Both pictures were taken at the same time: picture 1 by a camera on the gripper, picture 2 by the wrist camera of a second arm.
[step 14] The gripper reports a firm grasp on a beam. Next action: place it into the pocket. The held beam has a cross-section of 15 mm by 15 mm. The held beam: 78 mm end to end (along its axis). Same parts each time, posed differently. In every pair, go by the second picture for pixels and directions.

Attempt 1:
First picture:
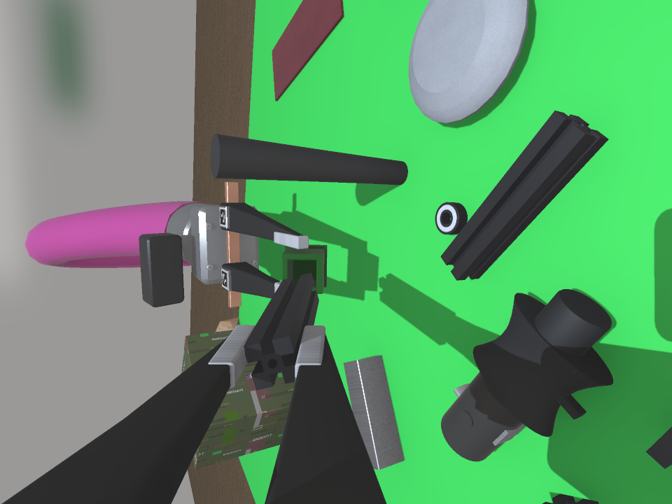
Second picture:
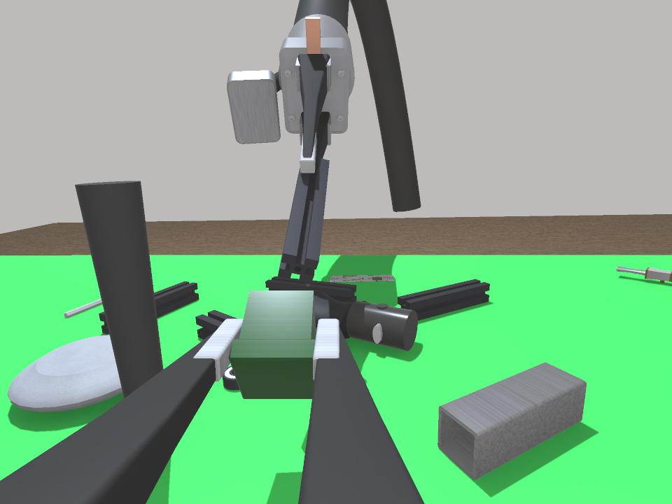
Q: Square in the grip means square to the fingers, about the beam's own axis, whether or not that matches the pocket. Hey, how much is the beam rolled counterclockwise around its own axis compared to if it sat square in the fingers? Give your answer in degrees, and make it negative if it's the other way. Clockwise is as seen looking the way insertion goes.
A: 15

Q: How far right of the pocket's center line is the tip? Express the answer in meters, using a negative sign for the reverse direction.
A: 0.0035

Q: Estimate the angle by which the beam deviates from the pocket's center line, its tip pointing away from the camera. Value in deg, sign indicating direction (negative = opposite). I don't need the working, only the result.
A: 1

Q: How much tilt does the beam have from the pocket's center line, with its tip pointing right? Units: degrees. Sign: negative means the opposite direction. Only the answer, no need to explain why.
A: -2

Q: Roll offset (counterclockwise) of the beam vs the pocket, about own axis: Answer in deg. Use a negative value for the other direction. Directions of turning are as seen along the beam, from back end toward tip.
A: 15
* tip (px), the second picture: (297, 269)
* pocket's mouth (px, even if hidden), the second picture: (284, 310)
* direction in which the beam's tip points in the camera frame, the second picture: [-0.04, 0.70, -0.71]
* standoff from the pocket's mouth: 0.0230 m

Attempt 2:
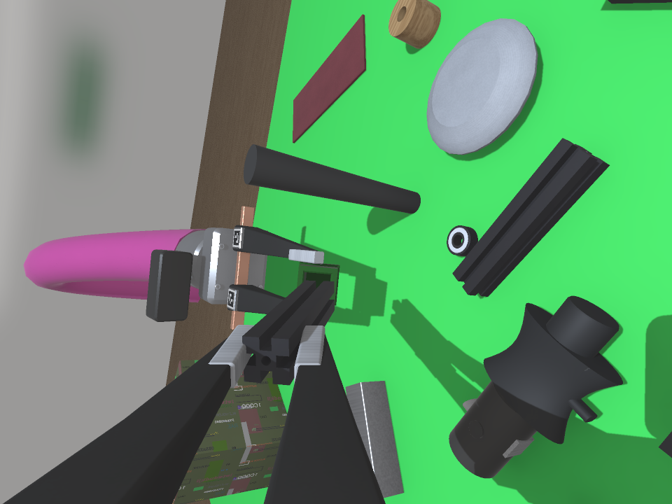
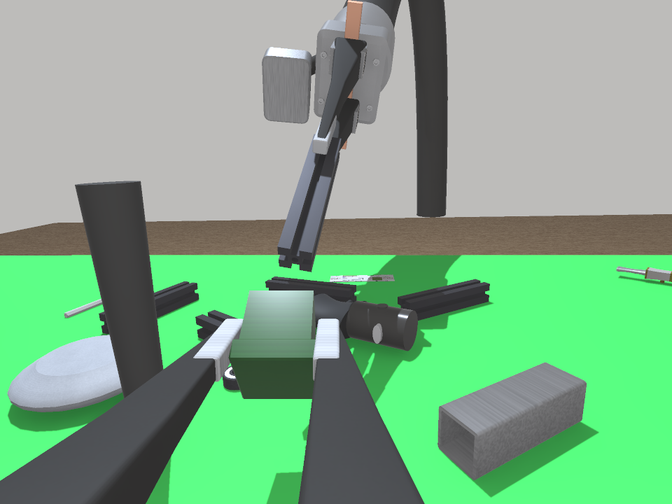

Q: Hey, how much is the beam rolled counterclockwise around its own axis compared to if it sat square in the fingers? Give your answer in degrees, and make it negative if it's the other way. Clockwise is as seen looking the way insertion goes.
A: 1

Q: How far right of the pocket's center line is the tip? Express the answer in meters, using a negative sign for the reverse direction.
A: 0.0019

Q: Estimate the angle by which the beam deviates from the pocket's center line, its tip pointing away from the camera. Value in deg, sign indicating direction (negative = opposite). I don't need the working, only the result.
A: 11

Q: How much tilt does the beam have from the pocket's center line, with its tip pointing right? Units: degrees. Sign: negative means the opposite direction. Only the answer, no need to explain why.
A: -8

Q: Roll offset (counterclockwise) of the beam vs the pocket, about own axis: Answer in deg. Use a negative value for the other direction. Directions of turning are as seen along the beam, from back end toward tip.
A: 5
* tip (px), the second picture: (294, 259)
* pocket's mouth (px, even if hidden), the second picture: (284, 310)
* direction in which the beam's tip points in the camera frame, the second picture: [-0.17, 0.79, -0.59]
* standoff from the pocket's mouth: 0.0302 m

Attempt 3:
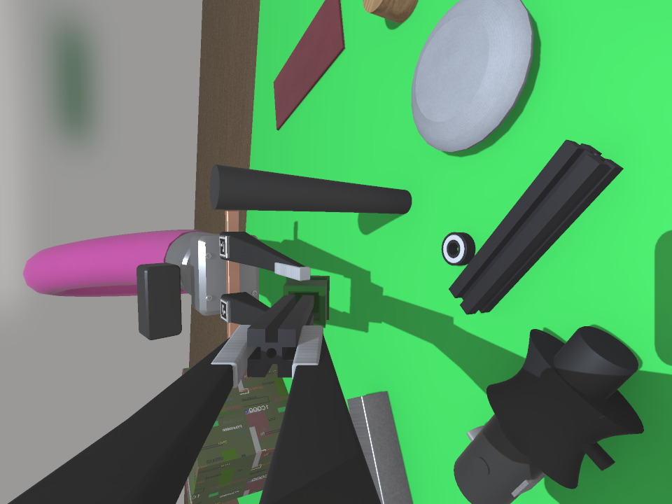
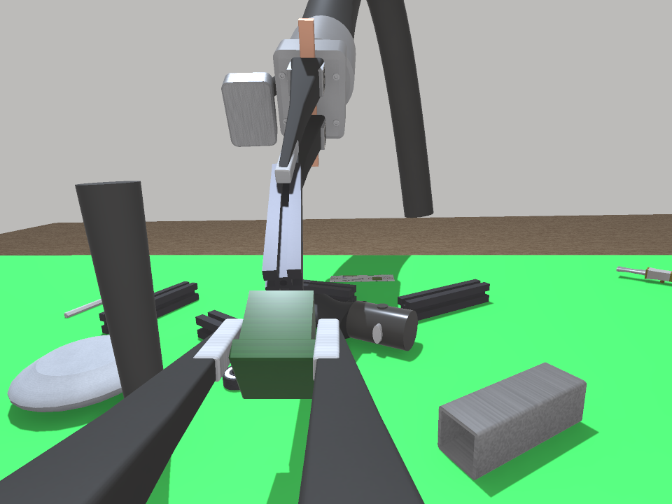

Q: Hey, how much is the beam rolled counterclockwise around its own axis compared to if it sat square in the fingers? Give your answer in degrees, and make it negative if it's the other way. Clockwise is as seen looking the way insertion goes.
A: 0

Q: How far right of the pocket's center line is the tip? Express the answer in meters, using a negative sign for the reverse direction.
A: -0.0017

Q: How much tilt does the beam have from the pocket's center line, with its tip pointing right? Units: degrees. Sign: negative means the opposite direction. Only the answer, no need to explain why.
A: 4

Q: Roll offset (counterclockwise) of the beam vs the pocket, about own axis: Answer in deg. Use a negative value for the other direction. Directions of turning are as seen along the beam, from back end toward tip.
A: 0
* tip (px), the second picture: (283, 283)
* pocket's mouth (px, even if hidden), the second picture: (284, 310)
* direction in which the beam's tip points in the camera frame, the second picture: [0.07, 0.69, -0.72]
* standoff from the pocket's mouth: 0.0125 m

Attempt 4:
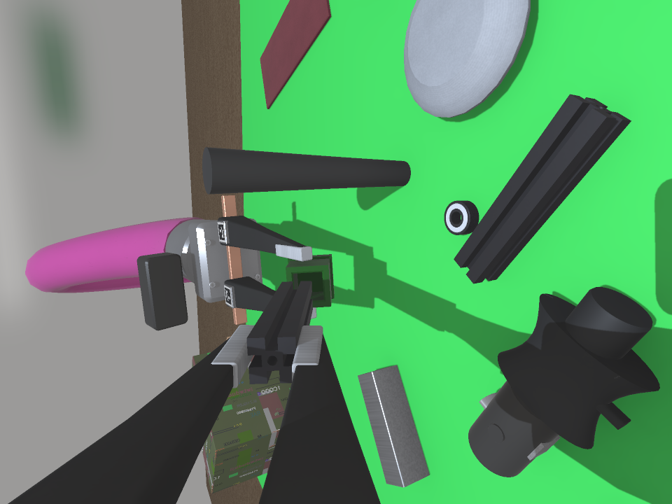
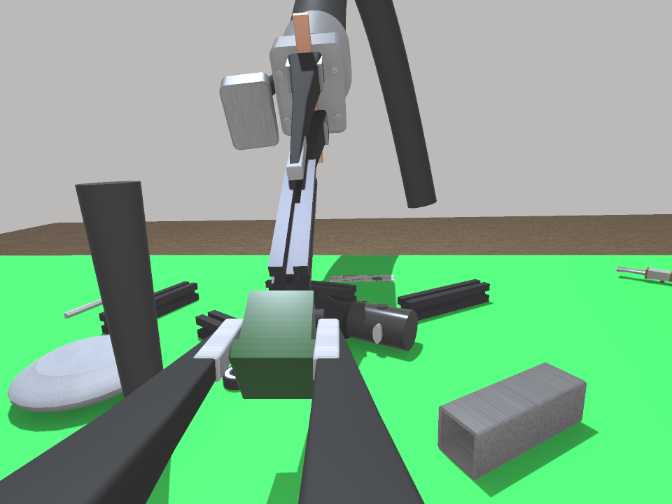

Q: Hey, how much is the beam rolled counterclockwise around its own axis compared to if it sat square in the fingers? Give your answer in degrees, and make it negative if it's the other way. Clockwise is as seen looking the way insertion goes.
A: 2

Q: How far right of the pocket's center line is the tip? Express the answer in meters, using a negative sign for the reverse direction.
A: 0.0006

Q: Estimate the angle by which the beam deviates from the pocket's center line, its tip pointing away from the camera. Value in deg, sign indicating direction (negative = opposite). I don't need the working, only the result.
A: 0

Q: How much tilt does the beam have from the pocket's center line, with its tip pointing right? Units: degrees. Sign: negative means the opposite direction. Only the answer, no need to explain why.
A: 0

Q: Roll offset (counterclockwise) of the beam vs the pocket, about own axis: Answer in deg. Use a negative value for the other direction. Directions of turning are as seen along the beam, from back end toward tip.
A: -2
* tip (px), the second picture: (289, 279)
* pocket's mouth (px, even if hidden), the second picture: (284, 310)
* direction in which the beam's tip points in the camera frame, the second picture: [0.00, 0.69, -0.73]
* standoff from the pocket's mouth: 0.0111 m

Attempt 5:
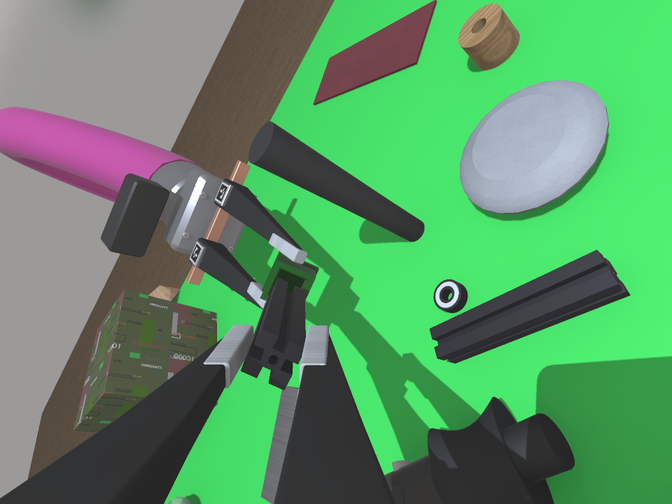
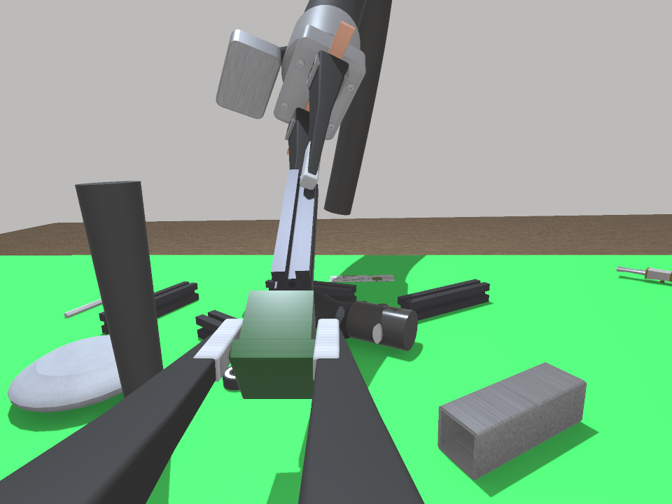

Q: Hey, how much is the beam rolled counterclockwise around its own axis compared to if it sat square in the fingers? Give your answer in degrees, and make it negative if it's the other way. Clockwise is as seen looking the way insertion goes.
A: -27

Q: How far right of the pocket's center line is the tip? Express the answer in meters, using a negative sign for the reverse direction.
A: 0.0019

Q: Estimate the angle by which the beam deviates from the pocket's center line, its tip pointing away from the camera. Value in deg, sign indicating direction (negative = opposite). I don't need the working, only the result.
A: -1

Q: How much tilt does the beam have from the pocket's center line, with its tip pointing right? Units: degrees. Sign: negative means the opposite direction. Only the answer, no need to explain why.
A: 0

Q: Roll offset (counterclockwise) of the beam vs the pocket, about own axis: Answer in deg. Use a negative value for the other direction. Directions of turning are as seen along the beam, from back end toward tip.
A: -3
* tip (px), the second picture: (292, 284)
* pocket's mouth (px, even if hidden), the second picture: (284, 310)
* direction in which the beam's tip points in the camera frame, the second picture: [0.00, 0.67, -0.74]
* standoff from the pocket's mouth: 0.0132 m

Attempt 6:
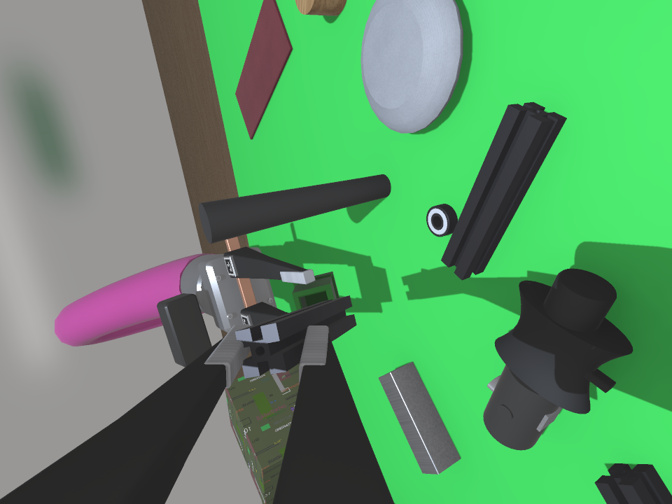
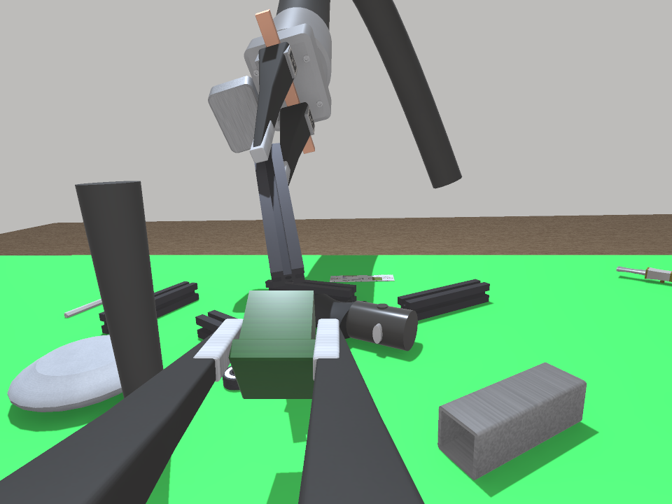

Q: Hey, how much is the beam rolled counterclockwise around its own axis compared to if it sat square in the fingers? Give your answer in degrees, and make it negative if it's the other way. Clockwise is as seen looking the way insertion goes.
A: 14

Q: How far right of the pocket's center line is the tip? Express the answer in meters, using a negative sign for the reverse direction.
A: 0.0000

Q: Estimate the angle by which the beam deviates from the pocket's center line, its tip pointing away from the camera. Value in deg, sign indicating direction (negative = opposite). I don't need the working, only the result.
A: 15

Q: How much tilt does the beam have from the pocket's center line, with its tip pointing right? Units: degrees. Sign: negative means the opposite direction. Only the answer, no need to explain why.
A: 15

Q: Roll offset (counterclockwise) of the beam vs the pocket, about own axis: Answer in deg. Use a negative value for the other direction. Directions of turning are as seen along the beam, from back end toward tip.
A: 1
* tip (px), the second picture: (288, 277)
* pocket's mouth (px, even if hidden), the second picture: (284, 310)
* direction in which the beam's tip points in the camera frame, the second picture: [0.21, 0.85, -0.49]
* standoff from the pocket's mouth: 0.0300 m
